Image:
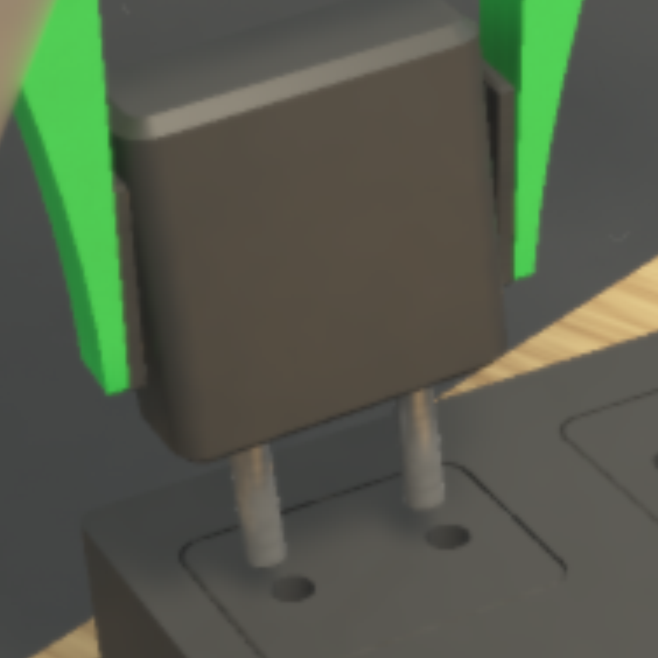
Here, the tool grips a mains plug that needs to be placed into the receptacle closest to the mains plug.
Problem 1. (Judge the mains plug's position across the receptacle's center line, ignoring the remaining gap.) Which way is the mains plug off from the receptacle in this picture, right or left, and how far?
Left, 2.4 mm
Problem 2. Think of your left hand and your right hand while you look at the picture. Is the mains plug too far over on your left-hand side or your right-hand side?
It's too far over on the left-hand side.
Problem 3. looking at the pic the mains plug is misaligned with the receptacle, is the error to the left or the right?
to the left
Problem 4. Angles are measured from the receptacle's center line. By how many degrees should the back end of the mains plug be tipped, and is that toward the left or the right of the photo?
3°, toward the right.
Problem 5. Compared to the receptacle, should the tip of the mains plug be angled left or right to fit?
Left.
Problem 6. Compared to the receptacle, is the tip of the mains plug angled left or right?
Right.
